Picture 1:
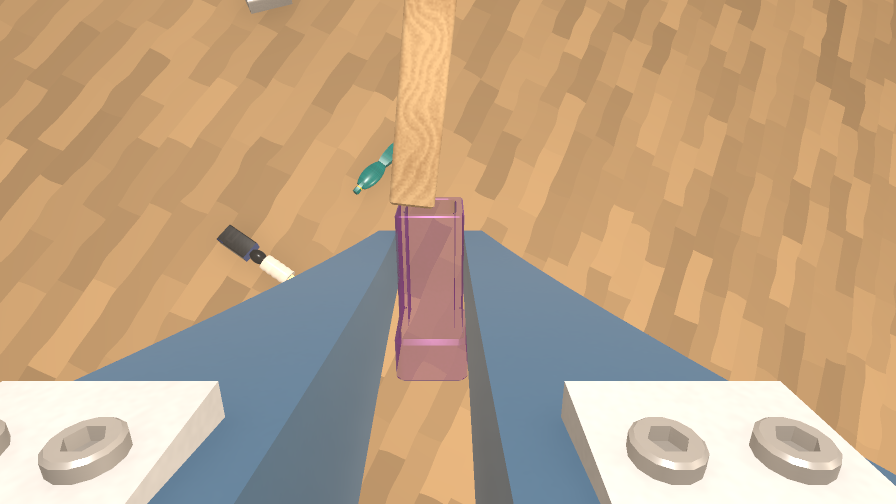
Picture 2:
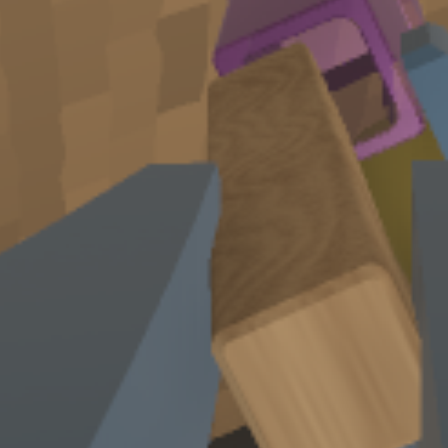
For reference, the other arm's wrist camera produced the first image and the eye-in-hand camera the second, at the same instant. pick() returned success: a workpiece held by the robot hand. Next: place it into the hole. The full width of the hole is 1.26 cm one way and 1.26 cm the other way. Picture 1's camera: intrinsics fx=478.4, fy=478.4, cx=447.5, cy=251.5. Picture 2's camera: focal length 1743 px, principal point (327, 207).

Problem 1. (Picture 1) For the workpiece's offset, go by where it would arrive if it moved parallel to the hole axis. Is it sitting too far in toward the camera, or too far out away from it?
Too far out away from it
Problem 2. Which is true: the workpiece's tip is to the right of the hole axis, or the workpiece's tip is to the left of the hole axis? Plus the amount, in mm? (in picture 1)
left, 4 mm
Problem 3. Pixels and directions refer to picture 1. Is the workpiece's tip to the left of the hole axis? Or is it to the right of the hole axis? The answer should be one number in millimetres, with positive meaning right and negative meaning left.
-4
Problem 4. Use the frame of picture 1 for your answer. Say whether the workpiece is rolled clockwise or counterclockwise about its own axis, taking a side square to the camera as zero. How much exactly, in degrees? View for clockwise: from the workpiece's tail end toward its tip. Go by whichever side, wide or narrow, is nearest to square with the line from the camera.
clockwise, 3°
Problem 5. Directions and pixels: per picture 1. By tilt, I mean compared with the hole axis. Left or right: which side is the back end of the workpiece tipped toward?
Right
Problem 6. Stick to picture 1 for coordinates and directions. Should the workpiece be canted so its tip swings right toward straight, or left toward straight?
Right
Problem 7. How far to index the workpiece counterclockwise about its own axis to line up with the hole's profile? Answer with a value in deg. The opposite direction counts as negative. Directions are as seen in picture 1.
1
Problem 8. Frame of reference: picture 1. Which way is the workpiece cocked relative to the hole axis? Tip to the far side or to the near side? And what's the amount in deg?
near side, 2°
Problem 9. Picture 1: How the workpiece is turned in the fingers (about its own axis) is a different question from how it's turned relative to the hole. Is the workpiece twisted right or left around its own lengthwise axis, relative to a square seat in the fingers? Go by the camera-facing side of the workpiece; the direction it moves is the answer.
right
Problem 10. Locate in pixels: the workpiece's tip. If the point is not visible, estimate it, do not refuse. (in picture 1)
(412, 201)
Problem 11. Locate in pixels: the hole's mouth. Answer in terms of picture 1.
(430, 205)
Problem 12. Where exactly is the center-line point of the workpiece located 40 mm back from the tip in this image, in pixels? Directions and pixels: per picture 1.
(428, 30)
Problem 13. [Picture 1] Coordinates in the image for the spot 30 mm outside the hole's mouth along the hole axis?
(428, 81)
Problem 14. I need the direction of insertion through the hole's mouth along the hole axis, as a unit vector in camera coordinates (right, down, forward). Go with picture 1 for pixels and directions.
[0.00, 0.92, 0.39]
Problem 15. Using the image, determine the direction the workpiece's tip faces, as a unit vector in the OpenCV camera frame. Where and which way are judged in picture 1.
[-0.11, 0.93, 0.34]
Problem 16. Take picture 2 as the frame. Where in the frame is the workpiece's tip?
(276, 110)
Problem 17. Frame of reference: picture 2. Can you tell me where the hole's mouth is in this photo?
(319, 93)
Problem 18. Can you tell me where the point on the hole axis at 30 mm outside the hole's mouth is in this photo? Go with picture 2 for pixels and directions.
(312, 193)
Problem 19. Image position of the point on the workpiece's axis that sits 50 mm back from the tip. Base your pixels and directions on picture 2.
(305, 248)
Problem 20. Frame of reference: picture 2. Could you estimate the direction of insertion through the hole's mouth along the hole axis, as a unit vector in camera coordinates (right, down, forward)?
[0.01, -0.34, 0.94]
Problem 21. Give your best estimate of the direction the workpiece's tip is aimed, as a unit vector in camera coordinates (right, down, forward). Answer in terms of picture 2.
[-0.07, -0.26, 0.96]
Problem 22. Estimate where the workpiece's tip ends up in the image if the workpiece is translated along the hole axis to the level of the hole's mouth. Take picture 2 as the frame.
(277, 107)
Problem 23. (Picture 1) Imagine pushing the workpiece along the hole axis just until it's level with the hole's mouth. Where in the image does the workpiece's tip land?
(413, 205)
